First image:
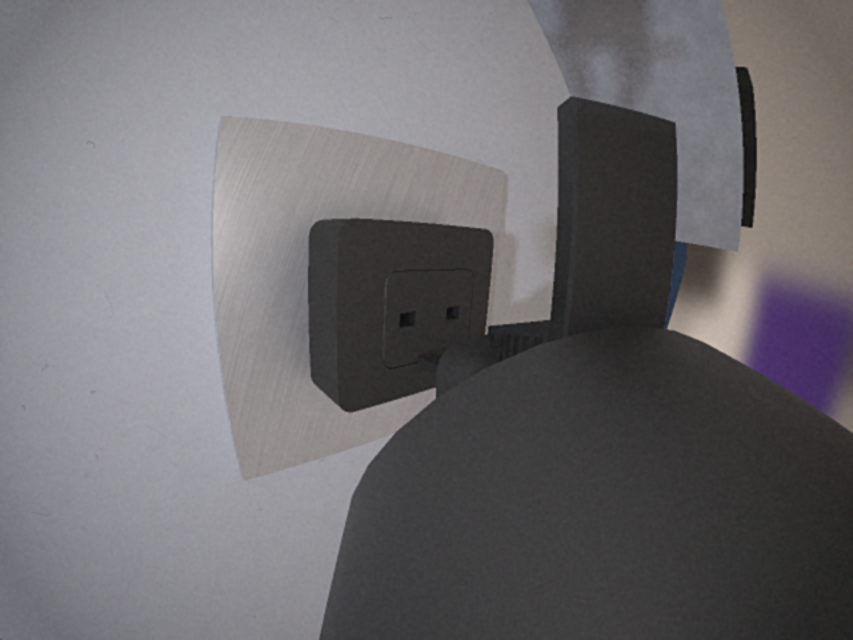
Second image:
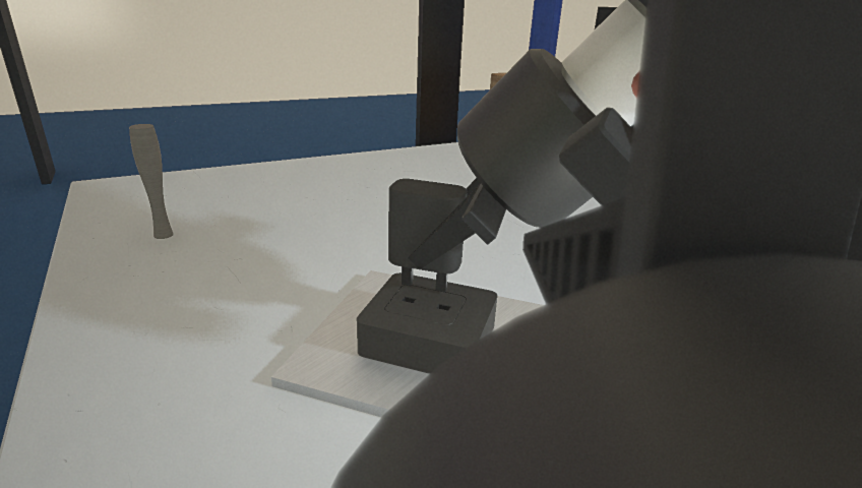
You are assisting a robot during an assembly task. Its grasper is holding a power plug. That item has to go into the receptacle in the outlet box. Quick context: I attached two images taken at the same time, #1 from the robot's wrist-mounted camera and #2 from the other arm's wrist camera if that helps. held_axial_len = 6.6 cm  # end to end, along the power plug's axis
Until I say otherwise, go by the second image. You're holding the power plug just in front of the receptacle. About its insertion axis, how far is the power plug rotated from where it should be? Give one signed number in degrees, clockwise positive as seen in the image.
-3°

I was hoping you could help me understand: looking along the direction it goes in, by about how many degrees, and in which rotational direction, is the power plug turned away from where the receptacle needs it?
3° counterclockwise

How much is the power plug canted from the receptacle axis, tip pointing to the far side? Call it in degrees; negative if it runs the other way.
1

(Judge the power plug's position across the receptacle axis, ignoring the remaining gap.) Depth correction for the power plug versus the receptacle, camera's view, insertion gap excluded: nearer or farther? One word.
nearer

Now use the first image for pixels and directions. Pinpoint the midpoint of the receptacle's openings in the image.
(432, 316)

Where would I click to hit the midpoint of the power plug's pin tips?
(445, 351)

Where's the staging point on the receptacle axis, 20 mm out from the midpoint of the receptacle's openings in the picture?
(473, 329)

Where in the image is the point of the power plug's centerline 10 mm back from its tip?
(464, 359)

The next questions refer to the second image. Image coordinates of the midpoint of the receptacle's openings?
(426, 303)

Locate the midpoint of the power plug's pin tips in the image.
(424, 287)

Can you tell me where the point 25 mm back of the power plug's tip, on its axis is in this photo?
(425, 251)

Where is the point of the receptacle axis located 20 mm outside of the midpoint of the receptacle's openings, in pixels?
(427, 274)

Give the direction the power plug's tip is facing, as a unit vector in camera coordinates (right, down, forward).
[-0.04, 0.89, 0.45]

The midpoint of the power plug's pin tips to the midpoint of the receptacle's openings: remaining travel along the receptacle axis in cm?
0.19 cm

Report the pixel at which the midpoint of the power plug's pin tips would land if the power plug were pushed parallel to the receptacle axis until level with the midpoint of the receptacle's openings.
(423, 289)

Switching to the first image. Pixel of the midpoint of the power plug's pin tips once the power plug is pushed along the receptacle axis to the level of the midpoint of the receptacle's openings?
(442, 350)
